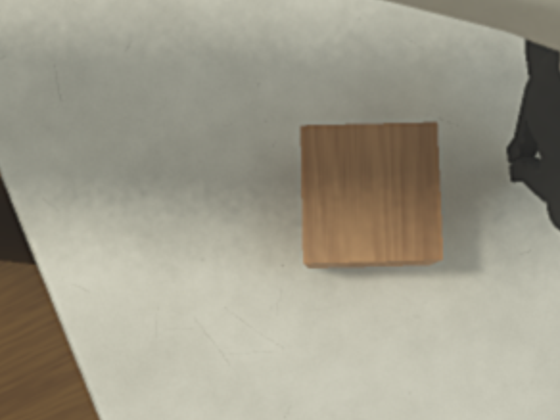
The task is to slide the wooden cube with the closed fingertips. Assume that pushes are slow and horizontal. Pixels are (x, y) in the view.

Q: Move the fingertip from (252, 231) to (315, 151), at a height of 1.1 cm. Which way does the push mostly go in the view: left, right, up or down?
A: up

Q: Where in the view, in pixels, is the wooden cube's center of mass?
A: (369, 199)

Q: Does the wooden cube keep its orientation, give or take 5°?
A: No.
